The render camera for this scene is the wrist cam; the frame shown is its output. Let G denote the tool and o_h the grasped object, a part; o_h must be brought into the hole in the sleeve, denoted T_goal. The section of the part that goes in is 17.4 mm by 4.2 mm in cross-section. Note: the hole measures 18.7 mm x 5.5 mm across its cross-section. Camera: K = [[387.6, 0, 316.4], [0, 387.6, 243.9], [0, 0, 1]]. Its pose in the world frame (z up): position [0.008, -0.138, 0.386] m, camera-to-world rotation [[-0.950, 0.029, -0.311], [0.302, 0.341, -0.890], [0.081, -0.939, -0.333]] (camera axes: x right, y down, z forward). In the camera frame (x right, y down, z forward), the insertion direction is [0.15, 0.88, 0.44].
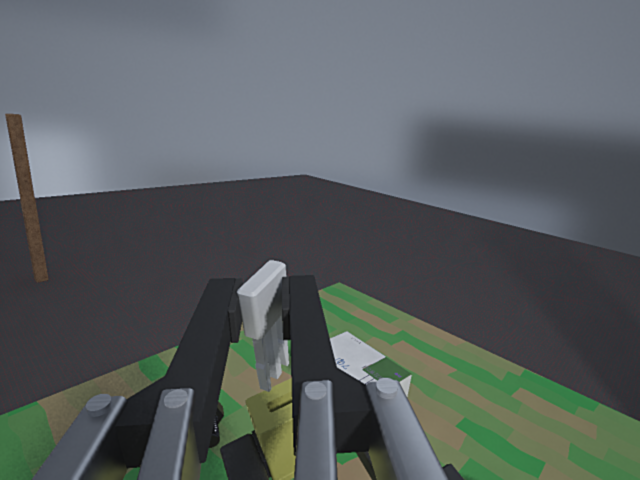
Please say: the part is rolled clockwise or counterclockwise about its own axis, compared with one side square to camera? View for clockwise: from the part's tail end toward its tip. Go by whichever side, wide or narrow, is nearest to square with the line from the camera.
clockwise

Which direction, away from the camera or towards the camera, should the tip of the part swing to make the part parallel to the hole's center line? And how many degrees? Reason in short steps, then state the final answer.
If it were straight, the part would be seen about 47° from end-on
It's seen about 44° from end-on
Its tail end leans 47 - 44 = 3° towards the camera, so its tip points away from the camera
=> 3 degrees towards

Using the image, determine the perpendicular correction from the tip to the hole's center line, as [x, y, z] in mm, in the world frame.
[-3.2, 2.3, 0.7]

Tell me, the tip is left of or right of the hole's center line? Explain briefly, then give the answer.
Tip at [274, 375], hole at [289, 397]
Gap along the axis ≈ 11.6 mm
Pushed straight in, it lands at [280, 396]
Its miss has a component of 8.6 px left
Scale that way ≈ 2.54 px/mm
Offset = 8.6 / 2.54 = 3.4 mm
=> left

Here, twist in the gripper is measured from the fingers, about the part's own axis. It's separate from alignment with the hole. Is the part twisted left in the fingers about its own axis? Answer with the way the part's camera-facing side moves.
yes

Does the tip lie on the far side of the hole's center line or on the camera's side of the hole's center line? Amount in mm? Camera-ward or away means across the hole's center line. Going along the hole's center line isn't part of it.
2.1 mm to the far side

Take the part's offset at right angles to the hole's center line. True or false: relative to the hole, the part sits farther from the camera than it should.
True

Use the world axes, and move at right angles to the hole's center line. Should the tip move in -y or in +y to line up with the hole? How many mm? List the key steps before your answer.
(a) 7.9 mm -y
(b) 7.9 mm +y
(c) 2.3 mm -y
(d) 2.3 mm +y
Move right ≈ 3.4 mm, along [-0.97, 0.05, 0.25]
Move away from the camera ≈ -2.1 mm, along [-0.03, -1.00, 0.06]
y: 3.4 × 0.05 + -2.1 × -1.0 = 2.3 mm
=> d

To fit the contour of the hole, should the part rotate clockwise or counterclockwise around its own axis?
clockwise

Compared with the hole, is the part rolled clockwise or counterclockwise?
counterclockwise

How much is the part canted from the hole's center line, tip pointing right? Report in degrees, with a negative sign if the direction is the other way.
-5

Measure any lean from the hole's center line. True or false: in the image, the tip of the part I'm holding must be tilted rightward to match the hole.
True

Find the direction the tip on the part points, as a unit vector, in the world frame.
[-0.16, -0.10, -0.98]
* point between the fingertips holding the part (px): [263, 291]
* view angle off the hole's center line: 43 degrees
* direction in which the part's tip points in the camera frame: [0.04, 0.88, 0.47]
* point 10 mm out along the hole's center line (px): [285, 379]
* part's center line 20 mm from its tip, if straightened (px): [264, 335]
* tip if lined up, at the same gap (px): [284, 376]
